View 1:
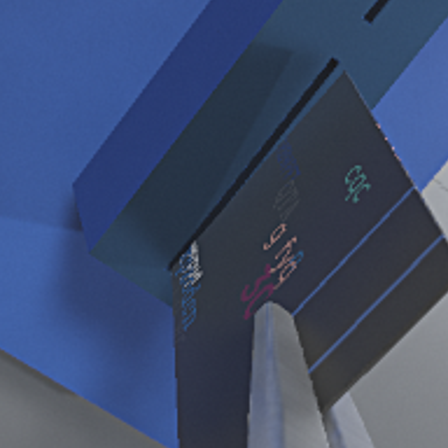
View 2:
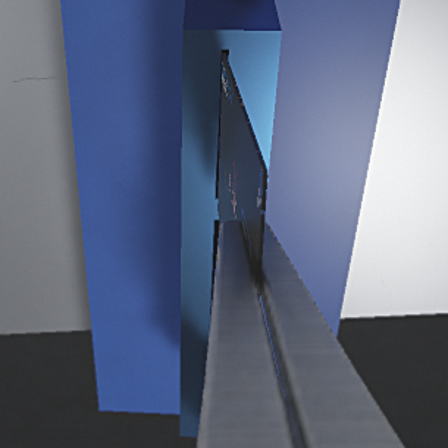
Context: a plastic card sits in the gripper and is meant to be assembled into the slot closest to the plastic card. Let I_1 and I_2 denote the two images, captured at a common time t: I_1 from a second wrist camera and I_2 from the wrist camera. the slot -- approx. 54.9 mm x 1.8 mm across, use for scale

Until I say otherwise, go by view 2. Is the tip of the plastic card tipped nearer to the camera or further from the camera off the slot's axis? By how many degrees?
further, 8 degrees

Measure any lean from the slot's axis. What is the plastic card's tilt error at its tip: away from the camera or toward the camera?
The tip is off by 8° away from the camera.

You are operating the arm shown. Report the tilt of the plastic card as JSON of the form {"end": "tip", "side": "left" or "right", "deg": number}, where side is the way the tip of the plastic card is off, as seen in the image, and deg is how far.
{"end": "tip", "side": "left", "deg": 4}

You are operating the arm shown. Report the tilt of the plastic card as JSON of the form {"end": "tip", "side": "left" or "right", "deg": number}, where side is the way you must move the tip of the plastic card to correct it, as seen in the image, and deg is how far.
{"end": "tip", "side": "right", "deg": 4}
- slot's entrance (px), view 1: (250, 168)
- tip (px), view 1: (256, 174)
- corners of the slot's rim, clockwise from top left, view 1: (331, 60), (337, 65), (174, 271), (168, 267)
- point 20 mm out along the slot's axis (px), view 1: (275, 199)
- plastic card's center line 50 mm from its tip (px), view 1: (284, 289)
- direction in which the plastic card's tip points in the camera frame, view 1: [0.00, -0.42, 0.91]
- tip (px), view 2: (221, 135)
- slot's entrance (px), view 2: (221, 129)
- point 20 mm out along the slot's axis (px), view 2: (222, 162)
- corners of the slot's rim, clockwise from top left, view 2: (221, 52), (227, 52), (221, 196), (215, 196)
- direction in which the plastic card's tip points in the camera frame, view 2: [0.00, -0.42, 0.91]
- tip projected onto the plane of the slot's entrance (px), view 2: (221, 129)
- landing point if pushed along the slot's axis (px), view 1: (251, 168)

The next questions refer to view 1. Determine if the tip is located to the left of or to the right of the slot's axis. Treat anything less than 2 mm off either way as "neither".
neither

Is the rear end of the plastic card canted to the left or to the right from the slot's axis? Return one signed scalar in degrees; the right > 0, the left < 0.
-8
